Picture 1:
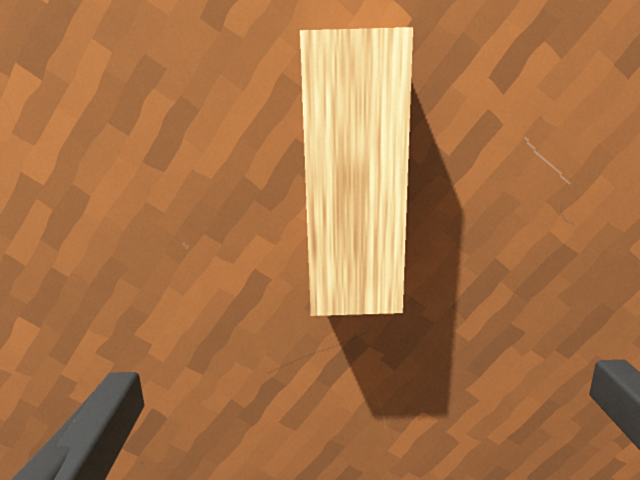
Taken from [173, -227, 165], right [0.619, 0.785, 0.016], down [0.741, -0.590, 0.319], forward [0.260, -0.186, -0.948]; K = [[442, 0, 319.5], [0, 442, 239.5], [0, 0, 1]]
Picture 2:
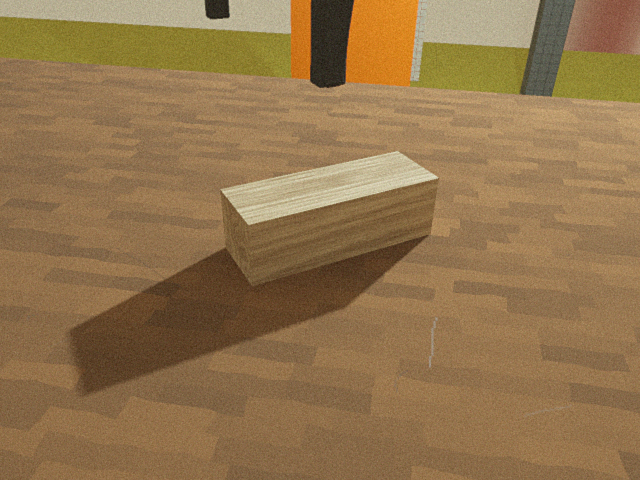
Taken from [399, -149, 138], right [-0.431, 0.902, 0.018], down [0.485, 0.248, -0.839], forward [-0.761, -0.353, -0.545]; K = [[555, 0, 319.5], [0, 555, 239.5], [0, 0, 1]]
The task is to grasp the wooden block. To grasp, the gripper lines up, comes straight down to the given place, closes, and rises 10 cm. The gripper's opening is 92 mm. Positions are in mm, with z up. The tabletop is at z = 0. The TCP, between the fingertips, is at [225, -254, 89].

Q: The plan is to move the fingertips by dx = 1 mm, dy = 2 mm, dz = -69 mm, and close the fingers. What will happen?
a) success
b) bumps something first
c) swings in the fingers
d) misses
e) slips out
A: a
